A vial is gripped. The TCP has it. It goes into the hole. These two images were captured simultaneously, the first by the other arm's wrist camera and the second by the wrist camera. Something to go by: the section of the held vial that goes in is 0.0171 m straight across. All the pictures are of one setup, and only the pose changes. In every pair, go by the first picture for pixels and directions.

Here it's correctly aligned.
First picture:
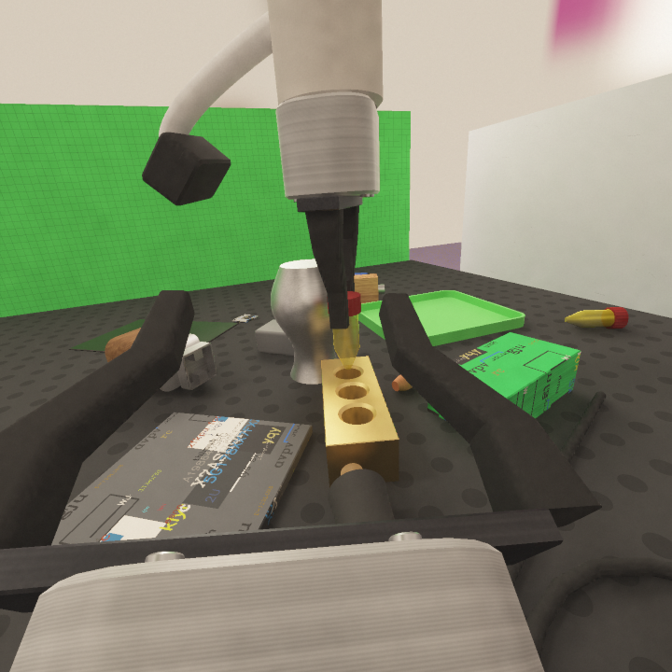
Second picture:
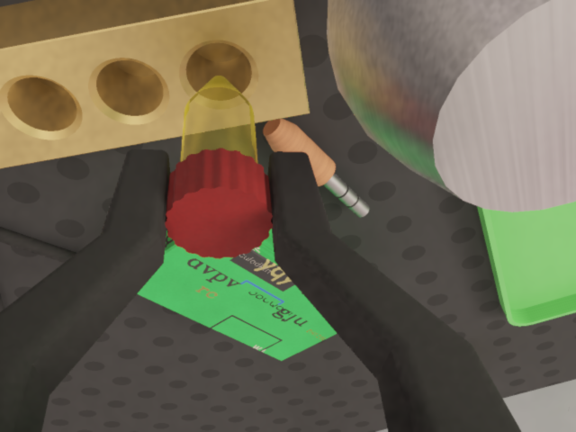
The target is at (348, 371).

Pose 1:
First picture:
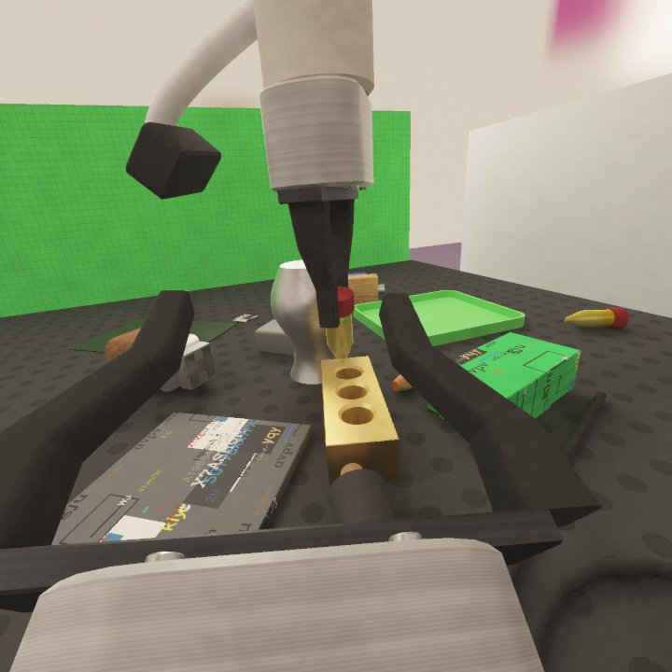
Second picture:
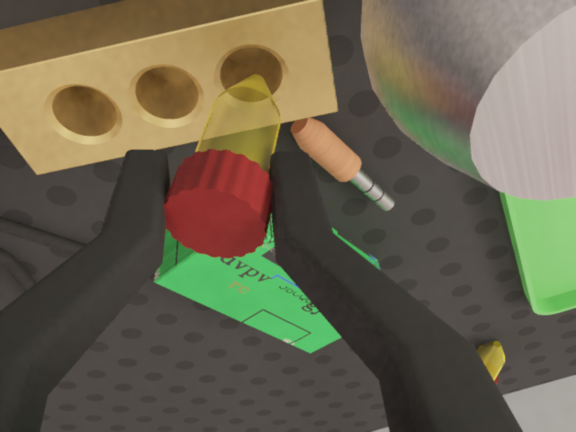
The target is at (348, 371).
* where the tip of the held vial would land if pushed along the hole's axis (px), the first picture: (342, 371)
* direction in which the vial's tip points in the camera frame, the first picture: [0.08, 0.83, 0.56]

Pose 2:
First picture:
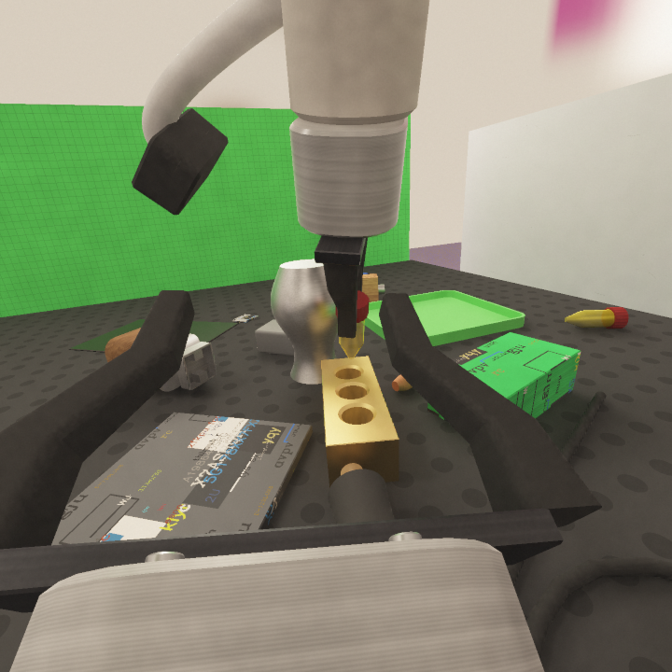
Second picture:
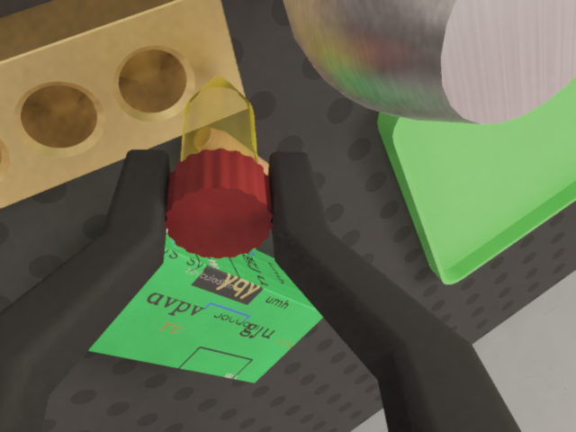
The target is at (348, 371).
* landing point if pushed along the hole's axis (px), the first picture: (351, 361)
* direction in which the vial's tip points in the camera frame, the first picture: [0.02, 0.75, 0.66]

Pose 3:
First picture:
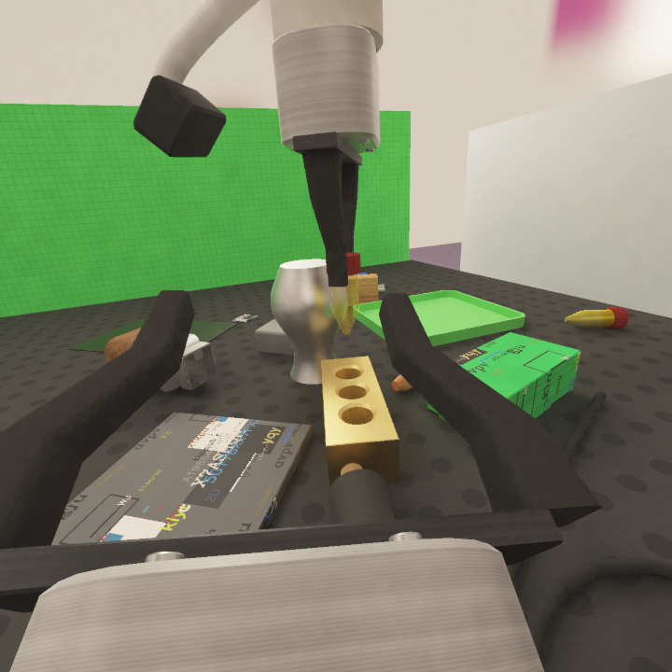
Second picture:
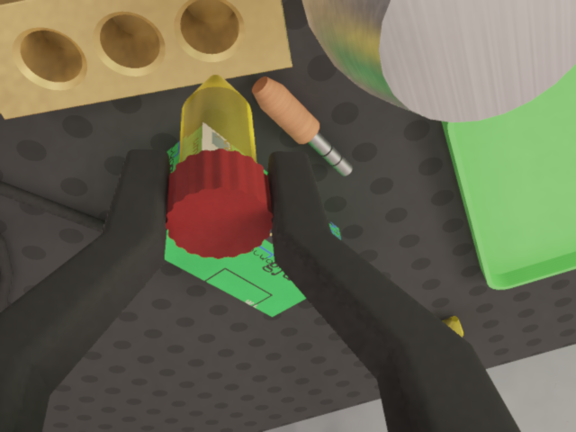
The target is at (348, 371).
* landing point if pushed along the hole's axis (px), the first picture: (348, 370)
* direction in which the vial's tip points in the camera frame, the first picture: [0.06, 0.94, 0.35]

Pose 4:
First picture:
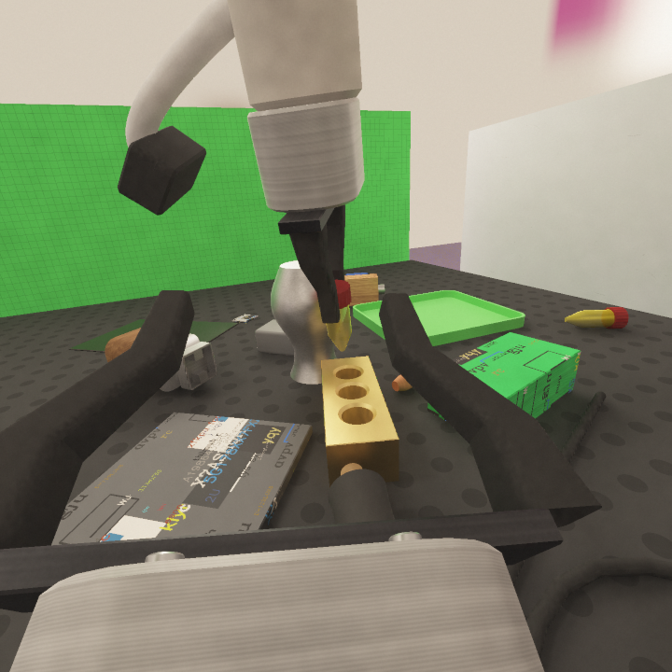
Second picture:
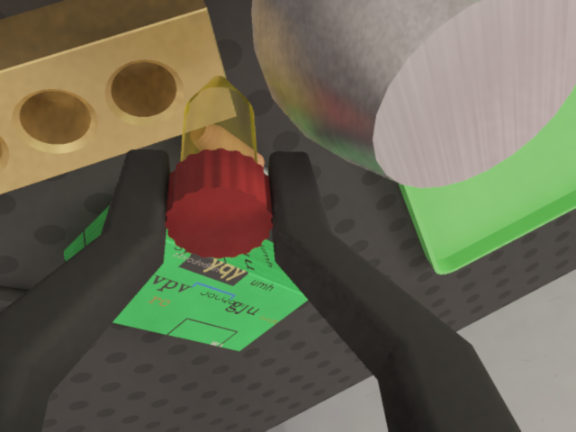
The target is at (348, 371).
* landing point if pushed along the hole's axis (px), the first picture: (342, 359)
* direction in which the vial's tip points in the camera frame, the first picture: [0.12, 0.82, 0.57]
